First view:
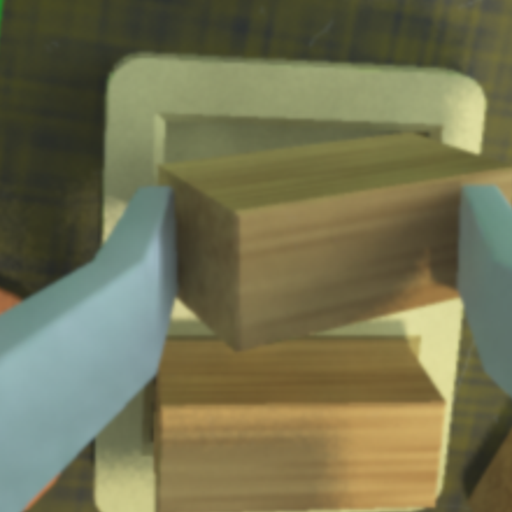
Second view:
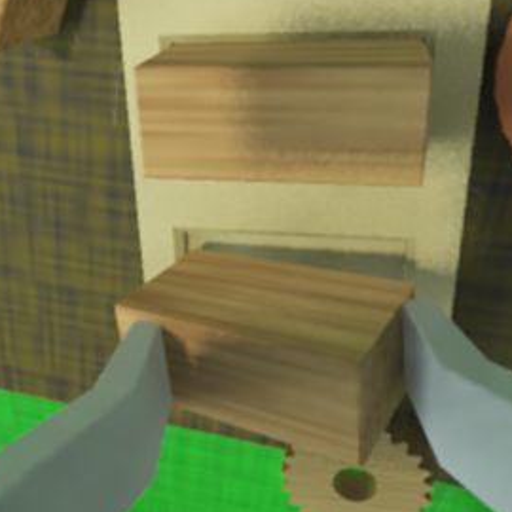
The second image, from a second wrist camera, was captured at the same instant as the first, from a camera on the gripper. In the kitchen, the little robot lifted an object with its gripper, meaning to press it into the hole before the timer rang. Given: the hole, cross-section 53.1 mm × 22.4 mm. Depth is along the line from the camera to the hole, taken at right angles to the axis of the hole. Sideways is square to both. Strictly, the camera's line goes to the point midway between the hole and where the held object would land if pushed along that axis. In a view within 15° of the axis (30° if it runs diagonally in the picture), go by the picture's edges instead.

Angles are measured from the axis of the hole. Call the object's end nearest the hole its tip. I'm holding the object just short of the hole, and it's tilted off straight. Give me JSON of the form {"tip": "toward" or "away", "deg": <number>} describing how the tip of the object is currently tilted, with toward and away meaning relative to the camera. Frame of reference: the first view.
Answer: {"tip": "toward", "deg": 12}
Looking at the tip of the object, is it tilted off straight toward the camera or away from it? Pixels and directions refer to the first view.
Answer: Toward
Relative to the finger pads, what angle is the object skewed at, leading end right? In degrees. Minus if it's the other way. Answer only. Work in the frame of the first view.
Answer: -30
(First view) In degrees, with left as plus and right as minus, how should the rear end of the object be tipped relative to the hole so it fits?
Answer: +16°
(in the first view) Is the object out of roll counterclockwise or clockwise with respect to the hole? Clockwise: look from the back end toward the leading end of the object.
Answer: Counterclockwise
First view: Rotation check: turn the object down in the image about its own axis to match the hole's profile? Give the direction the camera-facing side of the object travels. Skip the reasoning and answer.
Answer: No
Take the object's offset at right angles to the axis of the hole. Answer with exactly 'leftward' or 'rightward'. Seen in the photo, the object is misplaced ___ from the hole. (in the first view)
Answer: leftward
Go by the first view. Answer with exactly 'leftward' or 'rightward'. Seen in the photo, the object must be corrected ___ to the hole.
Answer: rightward
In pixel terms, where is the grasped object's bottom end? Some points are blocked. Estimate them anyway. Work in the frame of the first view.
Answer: (291, 203)
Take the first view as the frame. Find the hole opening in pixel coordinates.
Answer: (298, 184)
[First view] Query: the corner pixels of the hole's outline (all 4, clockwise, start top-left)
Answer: (165, 123), (432, 134), (421, 240), (160, 235)
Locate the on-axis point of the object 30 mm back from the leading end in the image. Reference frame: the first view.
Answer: (384, 252)
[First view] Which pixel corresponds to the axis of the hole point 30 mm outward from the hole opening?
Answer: (328, 229)
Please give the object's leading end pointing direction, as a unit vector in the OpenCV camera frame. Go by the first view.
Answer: [-0.49, -0.20, 0.85]
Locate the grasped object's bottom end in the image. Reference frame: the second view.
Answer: (298, 306)
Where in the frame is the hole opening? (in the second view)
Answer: (289, 281)
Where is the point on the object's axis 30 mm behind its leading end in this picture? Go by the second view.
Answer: (229, 378)
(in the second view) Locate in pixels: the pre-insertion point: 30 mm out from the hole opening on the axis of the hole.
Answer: (273, 352)
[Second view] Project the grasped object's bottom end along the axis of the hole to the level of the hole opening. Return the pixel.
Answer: (302, 280)
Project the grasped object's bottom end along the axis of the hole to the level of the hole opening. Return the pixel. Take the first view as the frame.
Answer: (282, 186)
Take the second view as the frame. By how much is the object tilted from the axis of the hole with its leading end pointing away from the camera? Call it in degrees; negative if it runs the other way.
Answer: -4
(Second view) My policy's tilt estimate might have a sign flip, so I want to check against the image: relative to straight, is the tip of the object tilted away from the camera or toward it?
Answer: The tip is tilted toward the camera.
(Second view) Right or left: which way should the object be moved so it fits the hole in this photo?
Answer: left
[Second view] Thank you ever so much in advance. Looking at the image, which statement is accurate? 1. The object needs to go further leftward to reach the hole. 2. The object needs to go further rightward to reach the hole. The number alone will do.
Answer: 1
